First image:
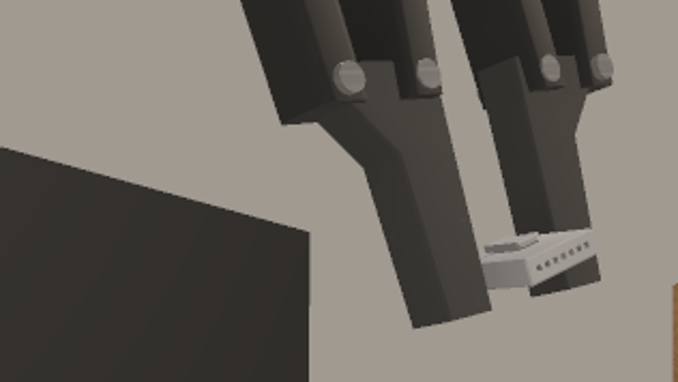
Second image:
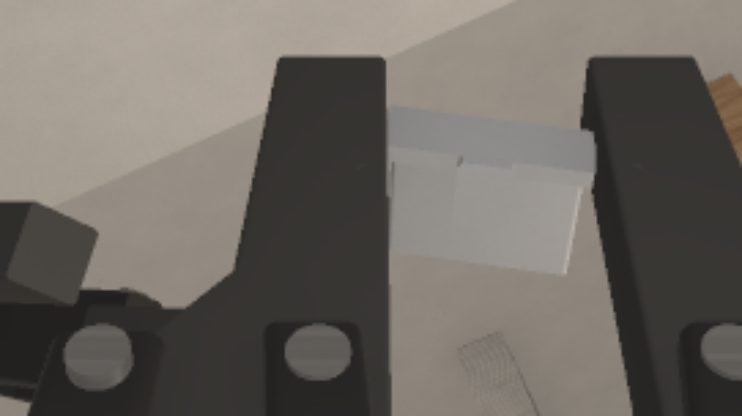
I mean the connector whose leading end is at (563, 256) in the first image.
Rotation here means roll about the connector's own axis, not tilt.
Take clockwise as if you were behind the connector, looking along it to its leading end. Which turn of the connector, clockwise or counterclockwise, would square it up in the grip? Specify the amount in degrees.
counterclockwise, 9 deg
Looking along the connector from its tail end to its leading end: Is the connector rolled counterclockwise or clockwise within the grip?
clockwise
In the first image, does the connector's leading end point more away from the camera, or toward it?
toward
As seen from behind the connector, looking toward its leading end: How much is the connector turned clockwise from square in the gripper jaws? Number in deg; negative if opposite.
9
